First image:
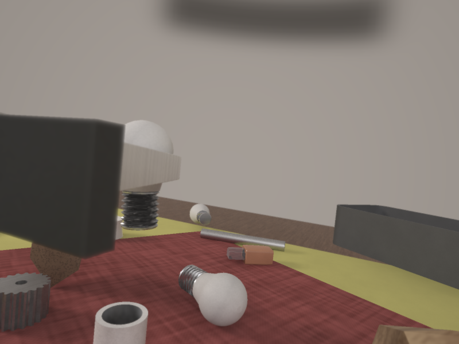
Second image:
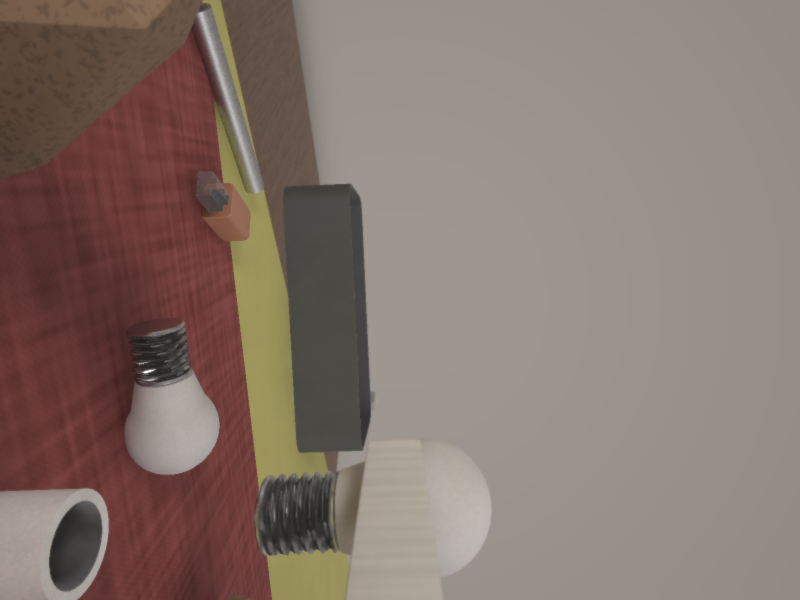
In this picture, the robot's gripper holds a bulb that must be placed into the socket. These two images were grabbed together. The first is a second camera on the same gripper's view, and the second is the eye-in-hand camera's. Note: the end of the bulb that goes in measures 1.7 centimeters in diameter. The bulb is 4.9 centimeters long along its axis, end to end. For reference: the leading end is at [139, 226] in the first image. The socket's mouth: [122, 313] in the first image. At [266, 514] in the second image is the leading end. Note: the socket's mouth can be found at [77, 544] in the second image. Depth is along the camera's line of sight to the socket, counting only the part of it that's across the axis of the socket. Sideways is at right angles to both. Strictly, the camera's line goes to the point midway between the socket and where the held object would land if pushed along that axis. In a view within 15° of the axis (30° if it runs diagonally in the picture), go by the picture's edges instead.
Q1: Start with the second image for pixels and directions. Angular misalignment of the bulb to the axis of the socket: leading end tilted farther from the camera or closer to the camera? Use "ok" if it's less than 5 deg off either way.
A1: ok
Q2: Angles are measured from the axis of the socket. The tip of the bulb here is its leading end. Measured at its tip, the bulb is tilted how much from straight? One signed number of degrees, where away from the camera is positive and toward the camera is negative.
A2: +3°
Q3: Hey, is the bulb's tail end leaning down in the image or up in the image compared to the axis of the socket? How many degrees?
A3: 1 deg up
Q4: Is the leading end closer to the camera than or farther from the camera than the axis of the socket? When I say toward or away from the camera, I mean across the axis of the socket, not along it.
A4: farther
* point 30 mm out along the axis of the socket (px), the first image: [128, 248]
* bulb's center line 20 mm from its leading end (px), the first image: [141, 183]
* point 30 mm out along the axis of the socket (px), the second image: [217, 540]
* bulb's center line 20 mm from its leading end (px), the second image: [356, 509]
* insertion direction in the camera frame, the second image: [-1.00, 0.04, 0.02]
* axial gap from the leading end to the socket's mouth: 39 mm
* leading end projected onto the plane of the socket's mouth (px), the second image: [91, 520]
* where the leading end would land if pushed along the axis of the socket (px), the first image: [132, 308]
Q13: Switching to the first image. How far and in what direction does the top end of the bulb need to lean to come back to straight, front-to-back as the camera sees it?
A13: 2° toward the camera
